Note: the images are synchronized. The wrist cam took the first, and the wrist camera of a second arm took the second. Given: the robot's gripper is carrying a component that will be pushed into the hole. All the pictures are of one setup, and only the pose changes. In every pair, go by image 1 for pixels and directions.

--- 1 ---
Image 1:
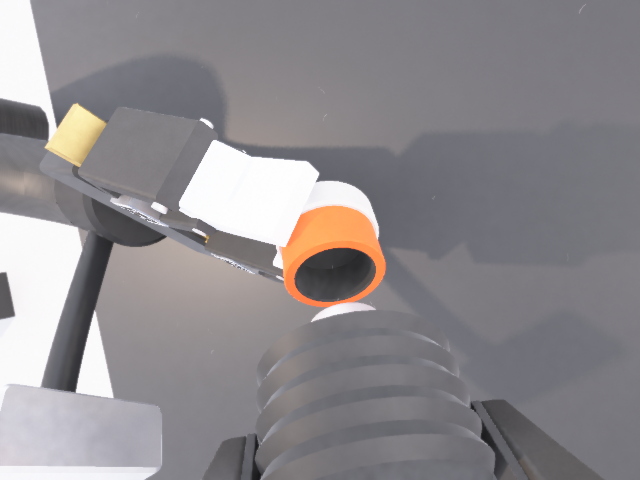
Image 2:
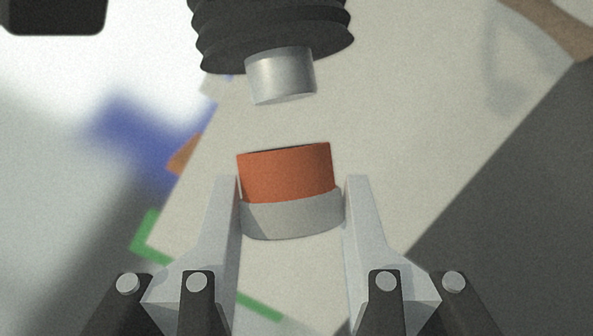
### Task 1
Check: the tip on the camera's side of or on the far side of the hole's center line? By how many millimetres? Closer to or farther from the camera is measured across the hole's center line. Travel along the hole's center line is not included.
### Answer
Far side, 3.2 mm
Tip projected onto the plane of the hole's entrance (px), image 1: (336, 283)

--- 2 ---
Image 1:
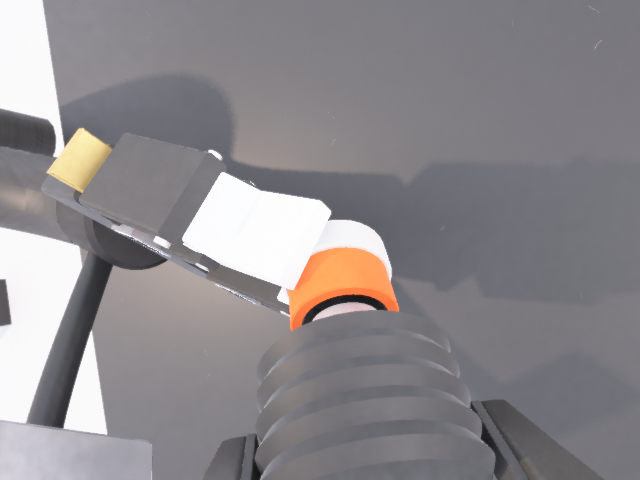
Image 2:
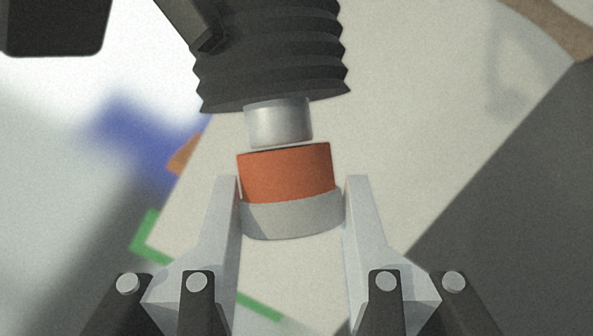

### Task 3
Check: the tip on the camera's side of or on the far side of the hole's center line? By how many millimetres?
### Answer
Camera's side, 0.3 mm
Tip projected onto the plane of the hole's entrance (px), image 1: (345, 322)

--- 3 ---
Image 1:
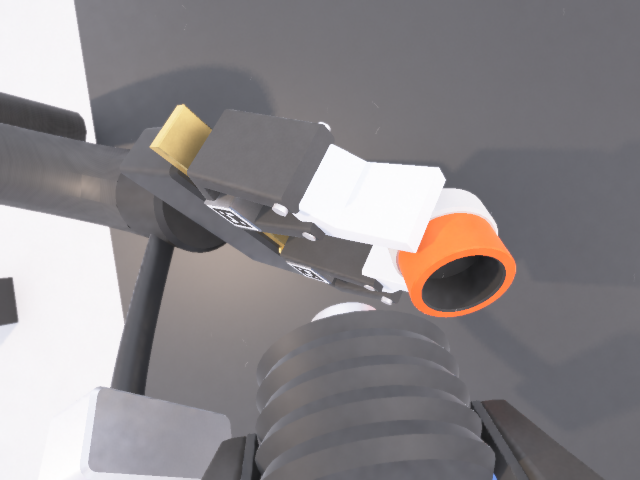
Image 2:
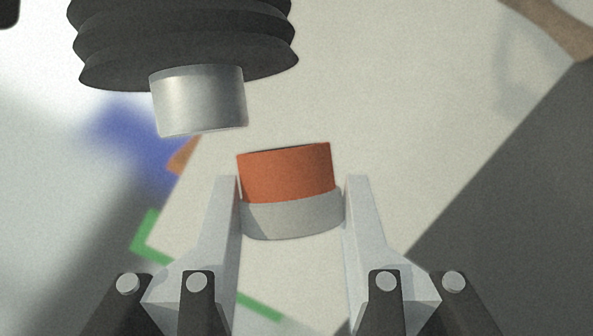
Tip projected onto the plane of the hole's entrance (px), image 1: (341, 305)

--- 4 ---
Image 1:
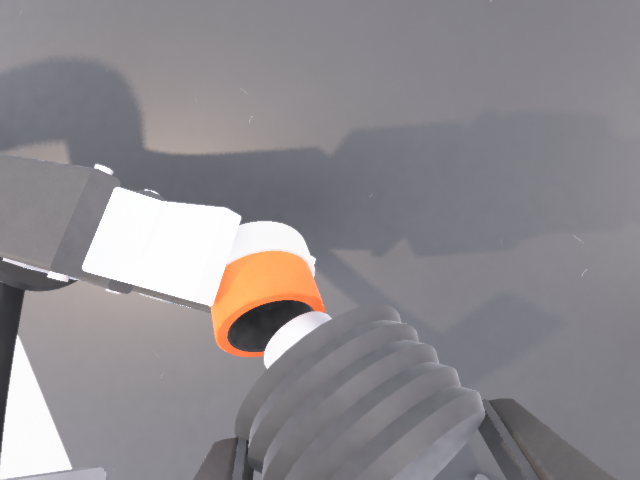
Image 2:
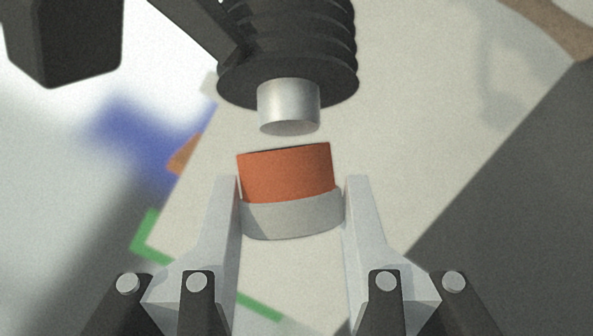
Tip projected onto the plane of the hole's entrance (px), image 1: (292, 321)

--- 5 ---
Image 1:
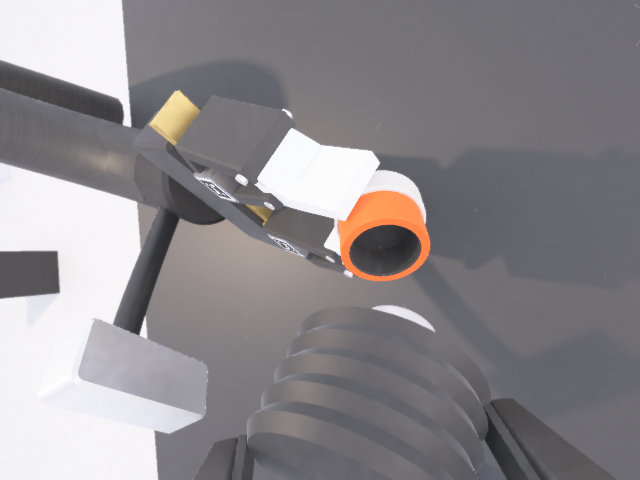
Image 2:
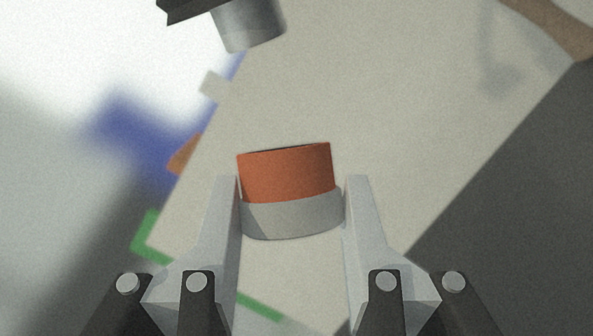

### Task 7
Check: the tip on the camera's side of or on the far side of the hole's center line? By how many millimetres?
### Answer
Camera's side, 3.3 mm
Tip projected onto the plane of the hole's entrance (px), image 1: (384, 244)

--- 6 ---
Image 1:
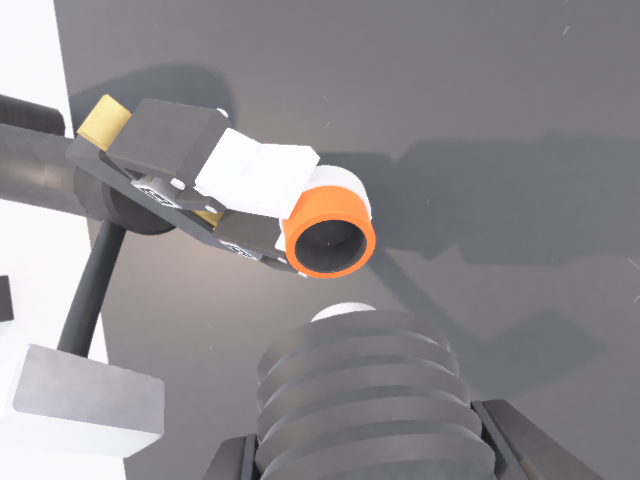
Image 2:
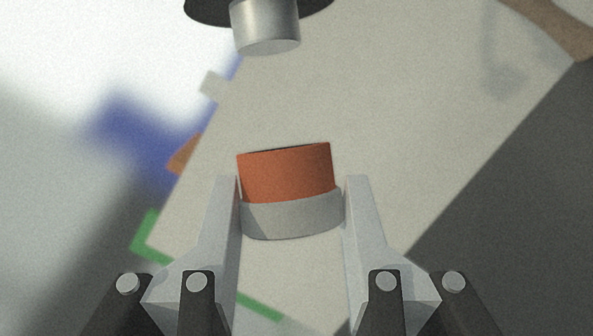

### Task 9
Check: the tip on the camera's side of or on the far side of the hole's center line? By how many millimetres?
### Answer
0.0 mm
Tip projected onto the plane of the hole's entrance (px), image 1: (330, 248)
